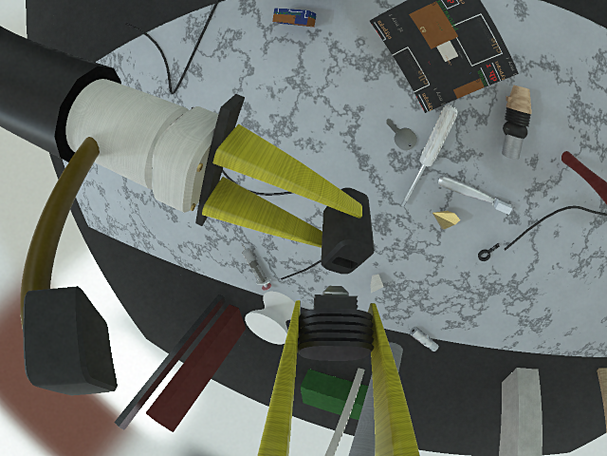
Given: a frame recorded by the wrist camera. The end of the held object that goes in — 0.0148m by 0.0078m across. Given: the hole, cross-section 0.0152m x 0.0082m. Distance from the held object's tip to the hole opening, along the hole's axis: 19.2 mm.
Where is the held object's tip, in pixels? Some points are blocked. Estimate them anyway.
(335,287)
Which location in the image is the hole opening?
(344,263)
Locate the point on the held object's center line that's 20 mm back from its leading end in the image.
(335,320)
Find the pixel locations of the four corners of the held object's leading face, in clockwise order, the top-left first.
(328,285), (342,286), (341,289), (328,288)
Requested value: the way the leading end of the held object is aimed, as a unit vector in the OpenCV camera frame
[0.06, -0.77, 0.63]
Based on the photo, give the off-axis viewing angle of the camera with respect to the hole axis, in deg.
57.2
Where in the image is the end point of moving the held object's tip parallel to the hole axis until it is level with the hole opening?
(335,259)
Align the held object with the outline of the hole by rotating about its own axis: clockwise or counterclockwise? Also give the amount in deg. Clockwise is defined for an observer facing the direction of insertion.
23.6 degrees clockwise
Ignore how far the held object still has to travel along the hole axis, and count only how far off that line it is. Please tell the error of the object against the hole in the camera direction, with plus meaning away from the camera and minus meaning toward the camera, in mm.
-4.1 mm
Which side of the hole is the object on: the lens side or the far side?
the lens side
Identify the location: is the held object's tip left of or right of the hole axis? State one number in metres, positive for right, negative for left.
-0.0056
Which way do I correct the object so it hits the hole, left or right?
right
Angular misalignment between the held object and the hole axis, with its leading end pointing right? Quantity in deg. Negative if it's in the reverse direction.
-1.0
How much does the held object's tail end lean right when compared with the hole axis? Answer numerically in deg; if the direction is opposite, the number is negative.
1.0
